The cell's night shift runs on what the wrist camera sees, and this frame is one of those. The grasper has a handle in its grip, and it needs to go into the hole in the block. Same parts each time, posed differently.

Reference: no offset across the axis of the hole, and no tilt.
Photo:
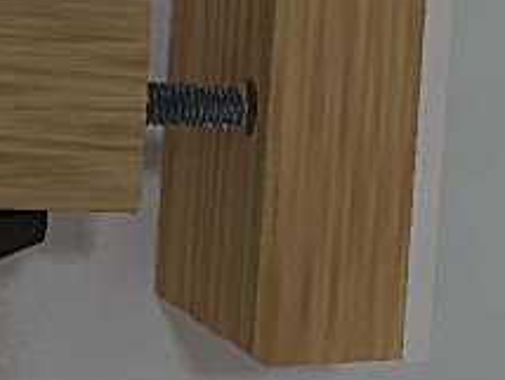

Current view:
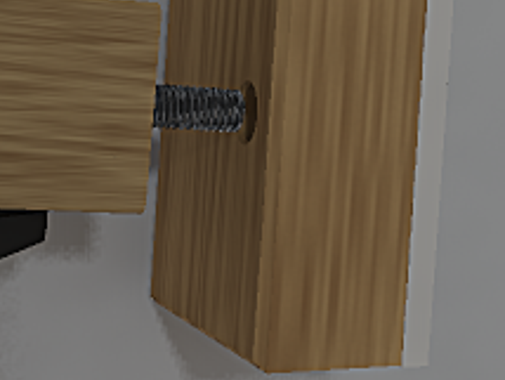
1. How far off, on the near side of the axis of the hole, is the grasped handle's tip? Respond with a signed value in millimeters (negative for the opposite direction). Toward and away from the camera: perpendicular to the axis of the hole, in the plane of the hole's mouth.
-3
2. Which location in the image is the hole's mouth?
[246, 112]
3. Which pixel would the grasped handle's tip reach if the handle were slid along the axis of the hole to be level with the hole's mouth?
[239, 111]
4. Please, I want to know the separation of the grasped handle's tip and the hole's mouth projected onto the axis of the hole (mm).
0

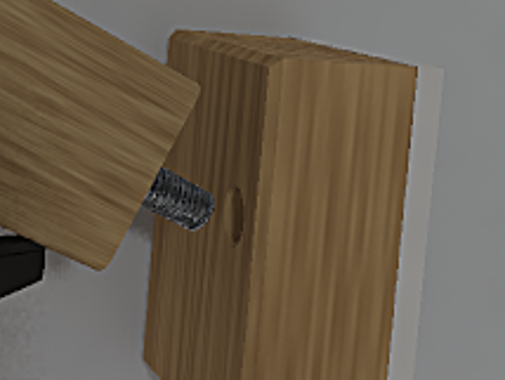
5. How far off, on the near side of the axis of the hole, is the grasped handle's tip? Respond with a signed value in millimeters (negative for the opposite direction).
-3
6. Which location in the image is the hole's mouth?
[233, 216]
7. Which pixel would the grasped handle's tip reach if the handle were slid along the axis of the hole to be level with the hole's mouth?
[227, 212]
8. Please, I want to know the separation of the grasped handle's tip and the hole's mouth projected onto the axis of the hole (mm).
4

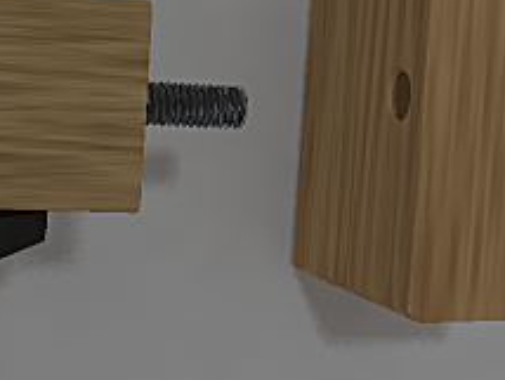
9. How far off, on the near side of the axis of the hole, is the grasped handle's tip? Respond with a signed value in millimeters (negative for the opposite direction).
+11
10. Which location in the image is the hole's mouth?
[398, 95]
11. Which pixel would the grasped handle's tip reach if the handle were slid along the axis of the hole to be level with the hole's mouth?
[428, 118]
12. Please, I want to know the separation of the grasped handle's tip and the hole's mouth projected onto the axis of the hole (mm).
28
